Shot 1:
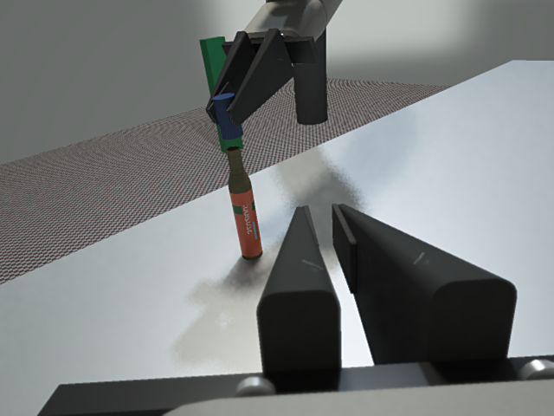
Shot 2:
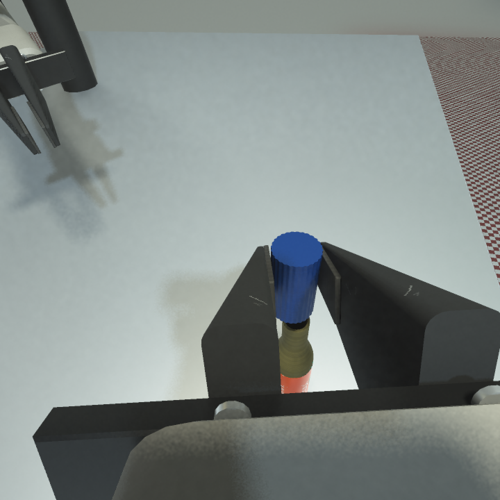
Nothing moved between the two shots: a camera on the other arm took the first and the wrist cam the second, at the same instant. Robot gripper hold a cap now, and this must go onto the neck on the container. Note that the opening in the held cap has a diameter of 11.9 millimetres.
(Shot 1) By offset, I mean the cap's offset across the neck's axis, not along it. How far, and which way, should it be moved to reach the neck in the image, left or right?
2 mm left
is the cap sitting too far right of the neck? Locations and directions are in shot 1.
yes
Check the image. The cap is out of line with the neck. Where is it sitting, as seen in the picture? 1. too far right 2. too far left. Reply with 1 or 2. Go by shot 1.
1
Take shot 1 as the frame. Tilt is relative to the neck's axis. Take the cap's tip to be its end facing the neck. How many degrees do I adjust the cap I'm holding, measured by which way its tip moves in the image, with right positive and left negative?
-3.1°
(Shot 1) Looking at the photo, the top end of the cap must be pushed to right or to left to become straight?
right
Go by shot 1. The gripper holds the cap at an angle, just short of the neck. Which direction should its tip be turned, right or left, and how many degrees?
Left, 3.1 degrees
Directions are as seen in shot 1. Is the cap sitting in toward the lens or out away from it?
in
